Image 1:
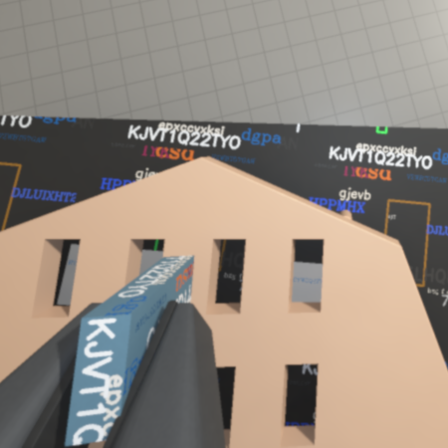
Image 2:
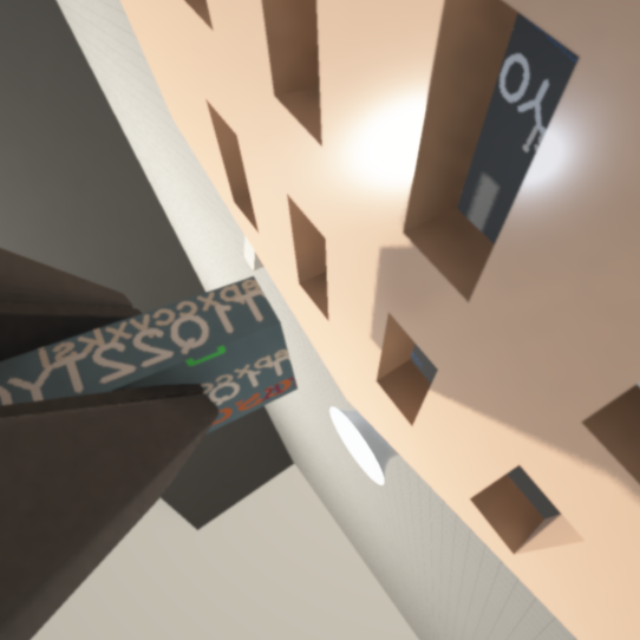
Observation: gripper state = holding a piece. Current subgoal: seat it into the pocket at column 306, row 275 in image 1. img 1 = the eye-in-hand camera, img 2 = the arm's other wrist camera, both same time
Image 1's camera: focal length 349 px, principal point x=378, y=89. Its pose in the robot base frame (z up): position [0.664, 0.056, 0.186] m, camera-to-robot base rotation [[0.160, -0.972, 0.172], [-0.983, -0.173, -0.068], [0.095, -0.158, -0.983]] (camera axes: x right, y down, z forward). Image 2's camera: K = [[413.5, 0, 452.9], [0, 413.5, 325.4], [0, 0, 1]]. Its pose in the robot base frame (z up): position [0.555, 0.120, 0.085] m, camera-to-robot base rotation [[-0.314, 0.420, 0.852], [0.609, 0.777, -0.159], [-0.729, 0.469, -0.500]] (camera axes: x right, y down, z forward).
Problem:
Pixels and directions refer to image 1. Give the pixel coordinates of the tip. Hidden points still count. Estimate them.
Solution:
x=175, y=293
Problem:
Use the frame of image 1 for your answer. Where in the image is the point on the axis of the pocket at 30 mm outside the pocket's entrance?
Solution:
x=292, y=320
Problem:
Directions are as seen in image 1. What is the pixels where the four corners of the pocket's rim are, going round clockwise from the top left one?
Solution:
x=292, y=239, x=324, y=239, x=320, y=312, x=287, y=313
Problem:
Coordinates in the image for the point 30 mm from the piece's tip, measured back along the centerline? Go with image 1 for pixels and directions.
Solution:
x=121, y=353
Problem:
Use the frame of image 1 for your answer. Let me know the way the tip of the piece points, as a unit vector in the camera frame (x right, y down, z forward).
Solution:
[-0.20, 0.17, 0.97]
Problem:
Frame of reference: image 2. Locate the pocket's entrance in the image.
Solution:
x=235, y=173
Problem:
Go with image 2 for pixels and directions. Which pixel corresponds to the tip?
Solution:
x=278, y=338
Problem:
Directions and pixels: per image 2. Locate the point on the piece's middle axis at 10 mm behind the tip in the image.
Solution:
x=205, y=369
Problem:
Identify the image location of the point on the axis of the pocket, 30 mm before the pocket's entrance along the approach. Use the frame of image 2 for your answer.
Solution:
x=34, y=230
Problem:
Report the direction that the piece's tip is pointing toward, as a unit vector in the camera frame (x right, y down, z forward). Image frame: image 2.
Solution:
[0.79, -0.40, 0.46]
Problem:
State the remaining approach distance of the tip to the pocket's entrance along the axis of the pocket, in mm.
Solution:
11.3 mm
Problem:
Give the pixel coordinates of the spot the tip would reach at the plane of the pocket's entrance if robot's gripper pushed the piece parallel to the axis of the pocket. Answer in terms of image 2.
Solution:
x=345, y=304
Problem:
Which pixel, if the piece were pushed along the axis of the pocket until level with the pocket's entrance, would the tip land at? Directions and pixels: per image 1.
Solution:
x=192, y=278
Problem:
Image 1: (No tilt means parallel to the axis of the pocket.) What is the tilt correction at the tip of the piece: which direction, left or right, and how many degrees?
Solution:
Right, 6°
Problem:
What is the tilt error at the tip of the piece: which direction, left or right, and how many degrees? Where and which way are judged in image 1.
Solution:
Left, 6°
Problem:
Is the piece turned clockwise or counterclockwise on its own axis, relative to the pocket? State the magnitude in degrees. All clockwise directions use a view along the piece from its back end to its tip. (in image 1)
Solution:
Counterclockwise, 1°
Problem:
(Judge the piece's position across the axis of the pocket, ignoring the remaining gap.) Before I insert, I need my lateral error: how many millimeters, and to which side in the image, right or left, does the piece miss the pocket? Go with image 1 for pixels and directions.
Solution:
35.3 mm, left
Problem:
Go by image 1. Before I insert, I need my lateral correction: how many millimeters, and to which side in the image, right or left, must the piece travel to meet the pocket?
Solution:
35.3 mm, right
